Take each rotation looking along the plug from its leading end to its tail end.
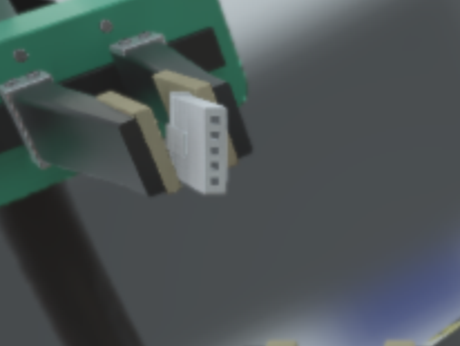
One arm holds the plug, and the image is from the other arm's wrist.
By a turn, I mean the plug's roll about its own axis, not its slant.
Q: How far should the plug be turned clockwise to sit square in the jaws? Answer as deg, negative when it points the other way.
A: -21.7

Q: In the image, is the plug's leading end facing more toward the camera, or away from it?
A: toward

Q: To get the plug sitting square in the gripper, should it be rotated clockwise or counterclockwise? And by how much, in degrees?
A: 21.7 deg counterclockwise
